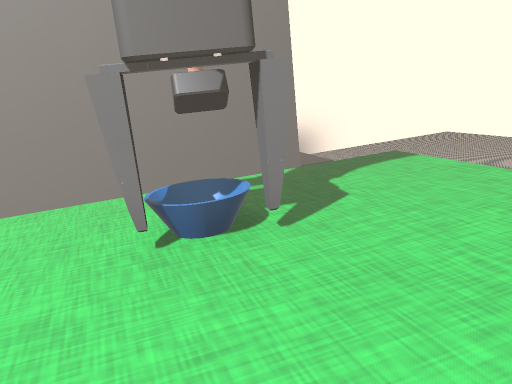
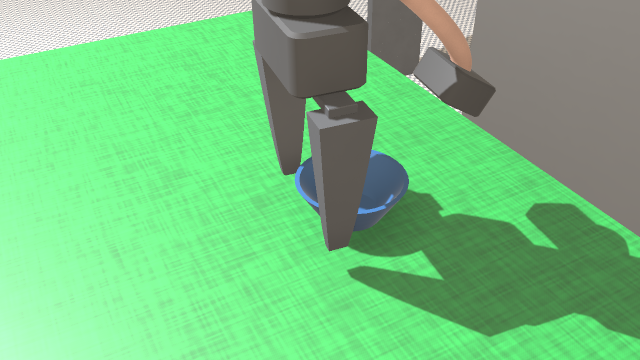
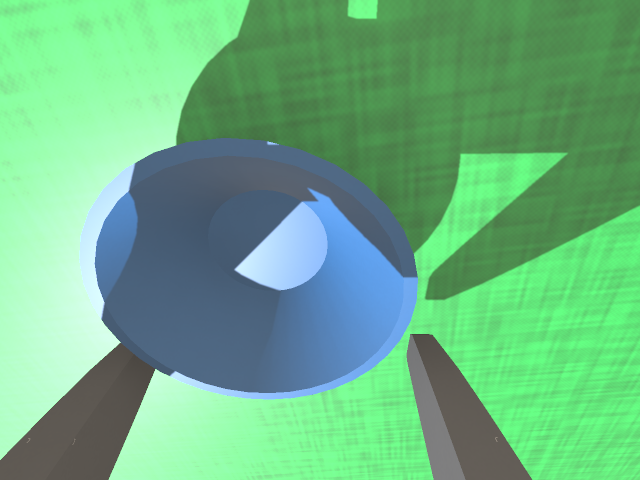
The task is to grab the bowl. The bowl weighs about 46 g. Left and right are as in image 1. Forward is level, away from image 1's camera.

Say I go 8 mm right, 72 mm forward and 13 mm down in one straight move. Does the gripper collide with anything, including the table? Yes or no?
Yes
